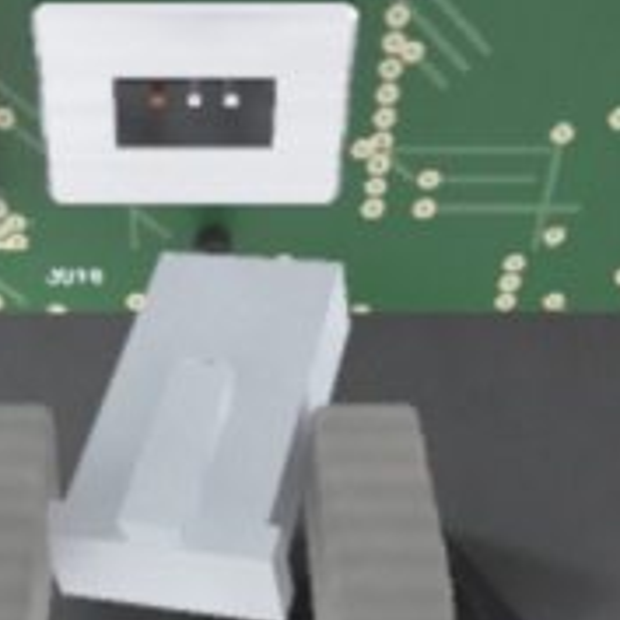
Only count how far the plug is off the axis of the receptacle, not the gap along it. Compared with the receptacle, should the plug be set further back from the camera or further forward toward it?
Further back

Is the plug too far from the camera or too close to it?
Too close to the camera, by 0.7 mm.

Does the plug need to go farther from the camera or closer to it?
Farther from the camera, by 0.7 mm.

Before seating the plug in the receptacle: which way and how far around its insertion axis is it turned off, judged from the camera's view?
counterclockwise 9°

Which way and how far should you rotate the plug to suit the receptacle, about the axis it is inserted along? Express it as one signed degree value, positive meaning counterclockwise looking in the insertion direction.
-9°

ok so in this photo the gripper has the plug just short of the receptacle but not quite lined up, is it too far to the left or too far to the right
too far to the right

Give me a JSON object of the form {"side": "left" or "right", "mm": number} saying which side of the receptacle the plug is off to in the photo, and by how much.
{"side": "right", "mm": 3.6}

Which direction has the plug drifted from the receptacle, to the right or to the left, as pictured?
It has drifted to the right.

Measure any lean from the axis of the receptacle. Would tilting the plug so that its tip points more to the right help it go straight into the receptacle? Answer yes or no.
no

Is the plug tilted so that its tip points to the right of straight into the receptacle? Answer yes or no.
yes

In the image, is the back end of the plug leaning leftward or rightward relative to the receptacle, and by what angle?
Leftward, 16°

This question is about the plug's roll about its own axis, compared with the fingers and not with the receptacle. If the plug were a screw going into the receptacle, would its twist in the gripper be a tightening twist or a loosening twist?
It would be a loosening twist of 10 degrees.

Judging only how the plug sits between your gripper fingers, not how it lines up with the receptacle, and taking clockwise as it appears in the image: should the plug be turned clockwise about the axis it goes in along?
Yes

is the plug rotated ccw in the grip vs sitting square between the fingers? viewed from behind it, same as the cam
yes

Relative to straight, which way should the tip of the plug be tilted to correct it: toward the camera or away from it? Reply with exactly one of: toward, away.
away

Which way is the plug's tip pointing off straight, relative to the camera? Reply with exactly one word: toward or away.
toward
